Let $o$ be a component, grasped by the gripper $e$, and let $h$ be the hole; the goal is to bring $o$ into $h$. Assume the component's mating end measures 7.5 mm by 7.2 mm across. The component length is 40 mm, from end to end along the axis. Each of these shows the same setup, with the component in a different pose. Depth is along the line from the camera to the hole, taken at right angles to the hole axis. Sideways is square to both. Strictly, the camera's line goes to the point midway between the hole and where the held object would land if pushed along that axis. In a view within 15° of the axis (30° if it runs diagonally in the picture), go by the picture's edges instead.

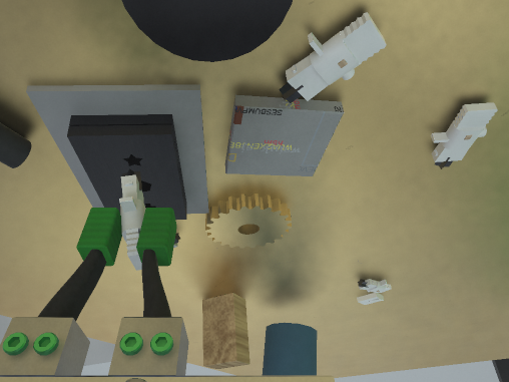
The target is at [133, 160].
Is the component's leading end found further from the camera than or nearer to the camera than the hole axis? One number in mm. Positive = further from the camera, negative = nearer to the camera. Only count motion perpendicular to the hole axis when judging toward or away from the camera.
-7.9
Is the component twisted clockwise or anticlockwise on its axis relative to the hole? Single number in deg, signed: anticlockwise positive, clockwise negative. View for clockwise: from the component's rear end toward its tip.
1
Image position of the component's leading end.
[131, 174]
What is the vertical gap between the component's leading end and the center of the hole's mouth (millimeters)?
13.3 mm

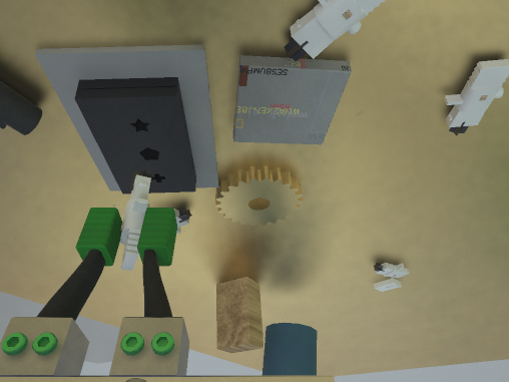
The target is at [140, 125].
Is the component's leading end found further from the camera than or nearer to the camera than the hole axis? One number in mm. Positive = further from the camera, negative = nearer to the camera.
-1.9
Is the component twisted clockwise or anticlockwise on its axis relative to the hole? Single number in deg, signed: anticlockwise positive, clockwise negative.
-23
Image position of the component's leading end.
[142, 174]
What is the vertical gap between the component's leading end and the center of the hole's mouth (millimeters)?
27.6 mm

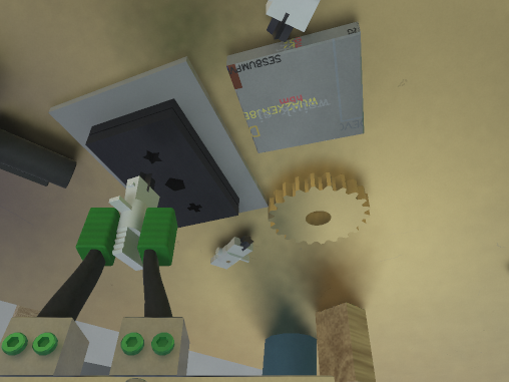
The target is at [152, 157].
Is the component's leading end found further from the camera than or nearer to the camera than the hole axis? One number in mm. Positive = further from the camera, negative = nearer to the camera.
-1.2
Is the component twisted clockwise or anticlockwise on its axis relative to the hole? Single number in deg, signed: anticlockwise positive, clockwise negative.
2
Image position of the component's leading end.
[146, 177]
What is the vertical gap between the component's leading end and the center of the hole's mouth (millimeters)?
12.6 mm

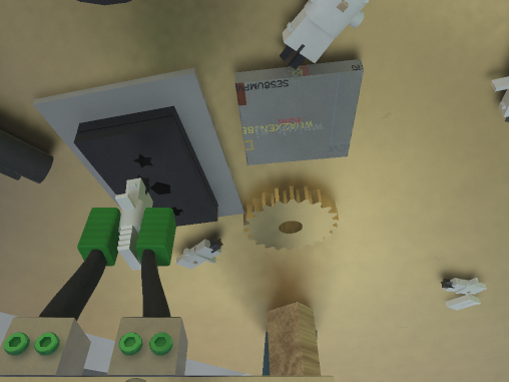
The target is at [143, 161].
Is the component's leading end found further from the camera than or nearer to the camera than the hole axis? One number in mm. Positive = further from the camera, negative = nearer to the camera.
1.3
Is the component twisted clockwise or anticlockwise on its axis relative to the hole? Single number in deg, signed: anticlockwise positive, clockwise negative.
-3
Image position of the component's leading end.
[141, 181]
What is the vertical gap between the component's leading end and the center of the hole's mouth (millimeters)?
9.7 mm

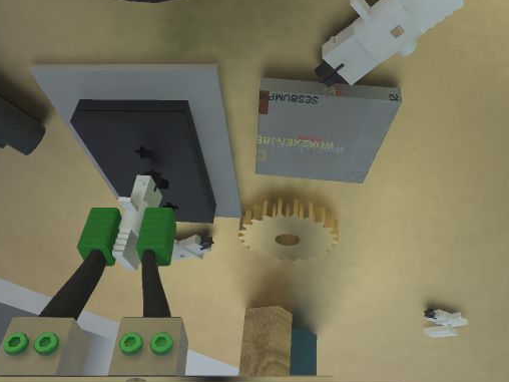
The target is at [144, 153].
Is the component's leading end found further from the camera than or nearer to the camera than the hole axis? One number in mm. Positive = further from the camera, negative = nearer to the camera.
8.2
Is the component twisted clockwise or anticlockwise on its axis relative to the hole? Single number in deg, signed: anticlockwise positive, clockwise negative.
3
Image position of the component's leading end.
[154, 174]
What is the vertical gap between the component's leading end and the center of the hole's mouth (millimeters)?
2.5 mm

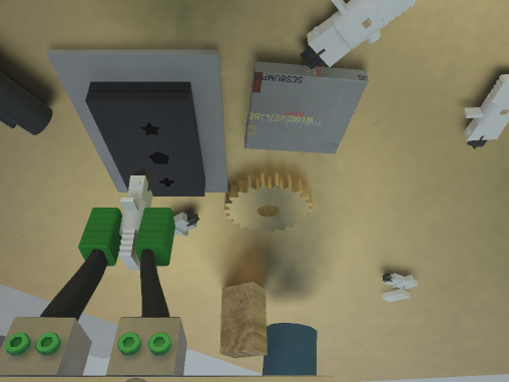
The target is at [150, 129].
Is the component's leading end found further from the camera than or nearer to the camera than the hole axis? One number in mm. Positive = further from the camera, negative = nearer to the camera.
0.0
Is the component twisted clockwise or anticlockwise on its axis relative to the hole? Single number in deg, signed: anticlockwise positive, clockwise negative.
0
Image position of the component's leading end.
[143, 174]
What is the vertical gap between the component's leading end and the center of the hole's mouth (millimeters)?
24.0 mm

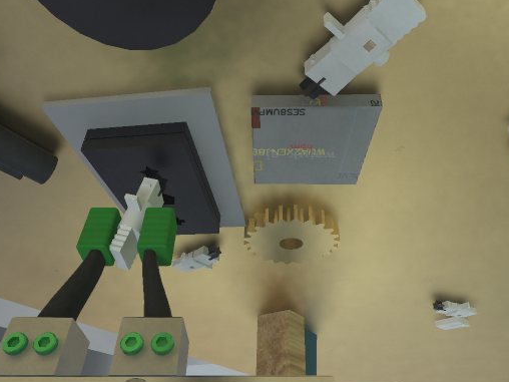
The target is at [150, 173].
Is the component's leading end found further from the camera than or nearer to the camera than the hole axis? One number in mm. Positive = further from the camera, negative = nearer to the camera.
-1.7
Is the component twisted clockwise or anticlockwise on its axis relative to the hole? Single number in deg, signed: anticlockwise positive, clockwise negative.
-8
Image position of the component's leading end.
[159, 180]
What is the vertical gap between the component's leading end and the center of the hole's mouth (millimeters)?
3.6 mm
